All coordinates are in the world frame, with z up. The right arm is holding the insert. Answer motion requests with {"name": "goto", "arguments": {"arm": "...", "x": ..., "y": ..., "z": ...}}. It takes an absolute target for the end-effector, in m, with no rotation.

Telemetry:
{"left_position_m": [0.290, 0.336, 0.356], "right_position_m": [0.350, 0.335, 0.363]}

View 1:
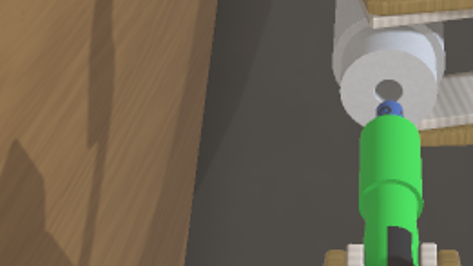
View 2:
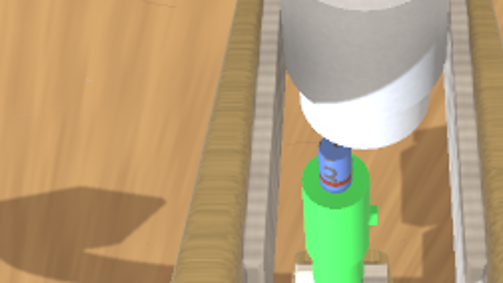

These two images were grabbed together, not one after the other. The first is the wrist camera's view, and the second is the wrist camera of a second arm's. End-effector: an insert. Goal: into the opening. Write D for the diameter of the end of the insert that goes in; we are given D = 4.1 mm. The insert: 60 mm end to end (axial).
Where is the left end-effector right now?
[0.290, 0.336, 0.356]
